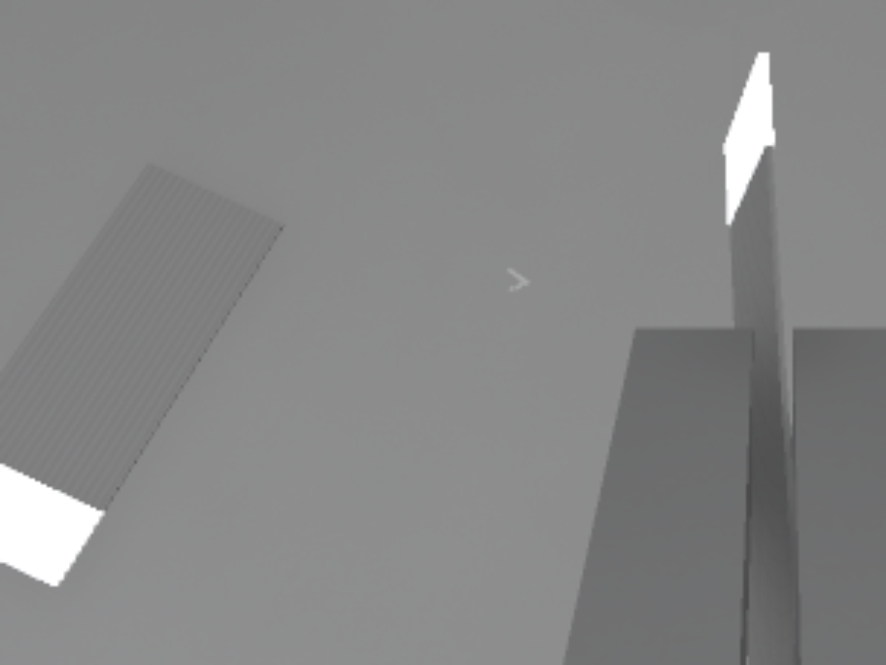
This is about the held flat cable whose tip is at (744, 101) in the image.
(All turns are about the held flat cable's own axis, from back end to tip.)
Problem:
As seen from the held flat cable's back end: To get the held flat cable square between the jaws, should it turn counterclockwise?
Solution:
Yes

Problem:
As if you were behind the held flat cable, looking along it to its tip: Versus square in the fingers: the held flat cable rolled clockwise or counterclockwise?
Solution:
Clockwise
